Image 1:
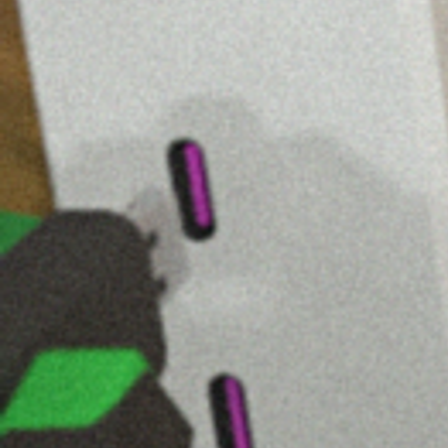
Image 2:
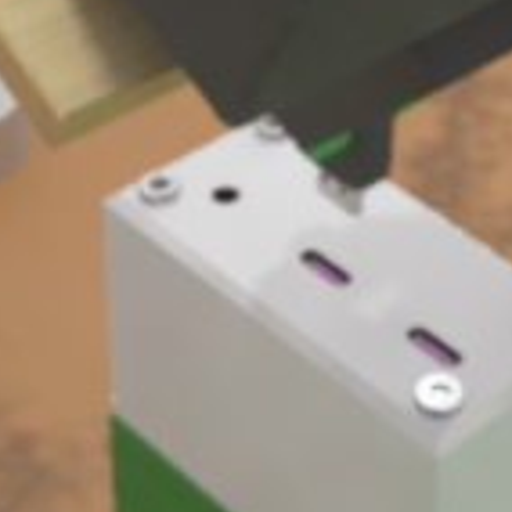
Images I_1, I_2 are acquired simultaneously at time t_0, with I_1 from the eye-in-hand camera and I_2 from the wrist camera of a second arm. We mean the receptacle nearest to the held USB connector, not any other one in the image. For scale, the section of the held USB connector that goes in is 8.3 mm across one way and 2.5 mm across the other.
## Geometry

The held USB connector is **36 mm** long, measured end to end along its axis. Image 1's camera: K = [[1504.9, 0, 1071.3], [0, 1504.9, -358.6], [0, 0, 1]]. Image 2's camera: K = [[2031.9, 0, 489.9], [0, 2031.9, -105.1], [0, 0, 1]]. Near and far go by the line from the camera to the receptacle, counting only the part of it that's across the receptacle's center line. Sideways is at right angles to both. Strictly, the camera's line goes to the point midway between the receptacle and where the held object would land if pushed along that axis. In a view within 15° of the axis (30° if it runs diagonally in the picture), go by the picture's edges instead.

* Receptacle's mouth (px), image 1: [191, 190]
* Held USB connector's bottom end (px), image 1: [167, 233]
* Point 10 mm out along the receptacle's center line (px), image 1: [109, 265]
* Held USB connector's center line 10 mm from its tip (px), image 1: [77, 325]
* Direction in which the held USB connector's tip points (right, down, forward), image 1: [0.01, -0.22, 0.98]
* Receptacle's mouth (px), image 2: [325, 267]
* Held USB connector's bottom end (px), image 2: [339, 200]
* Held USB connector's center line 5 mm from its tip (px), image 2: [341, 171]
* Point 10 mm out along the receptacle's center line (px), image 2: [326, 208]
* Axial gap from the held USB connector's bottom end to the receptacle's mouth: 8.5 mm
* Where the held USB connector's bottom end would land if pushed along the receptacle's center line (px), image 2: [338, 250]
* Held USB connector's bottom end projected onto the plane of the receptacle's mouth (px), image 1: [233, 172]
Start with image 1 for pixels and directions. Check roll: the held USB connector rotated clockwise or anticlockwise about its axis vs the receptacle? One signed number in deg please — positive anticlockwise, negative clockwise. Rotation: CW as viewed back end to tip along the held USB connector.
-1
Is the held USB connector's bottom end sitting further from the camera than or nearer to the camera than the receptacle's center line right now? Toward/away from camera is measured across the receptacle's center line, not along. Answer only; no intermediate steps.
Nearer
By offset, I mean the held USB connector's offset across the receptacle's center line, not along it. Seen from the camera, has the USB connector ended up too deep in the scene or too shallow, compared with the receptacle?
Too shallow
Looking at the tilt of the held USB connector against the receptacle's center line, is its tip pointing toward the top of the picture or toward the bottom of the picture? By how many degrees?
2° up
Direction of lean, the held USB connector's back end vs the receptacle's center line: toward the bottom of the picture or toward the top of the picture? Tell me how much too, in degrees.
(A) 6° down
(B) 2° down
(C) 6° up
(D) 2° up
B
